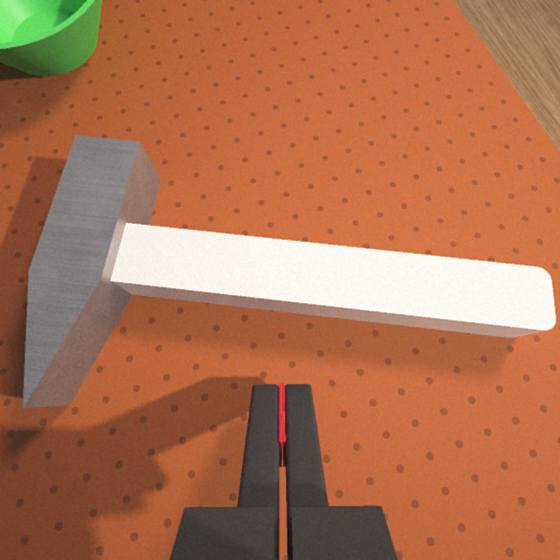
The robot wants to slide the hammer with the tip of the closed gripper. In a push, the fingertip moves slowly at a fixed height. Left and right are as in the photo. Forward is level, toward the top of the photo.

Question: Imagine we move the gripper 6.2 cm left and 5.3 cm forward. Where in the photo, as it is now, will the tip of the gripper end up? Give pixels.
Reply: (138, 265)

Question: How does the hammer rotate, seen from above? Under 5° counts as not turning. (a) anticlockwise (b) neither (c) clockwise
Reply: a

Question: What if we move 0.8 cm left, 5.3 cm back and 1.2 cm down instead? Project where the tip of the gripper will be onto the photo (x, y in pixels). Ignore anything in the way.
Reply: (261, 539)

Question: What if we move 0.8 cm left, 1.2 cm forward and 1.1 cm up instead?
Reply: (259, 359)
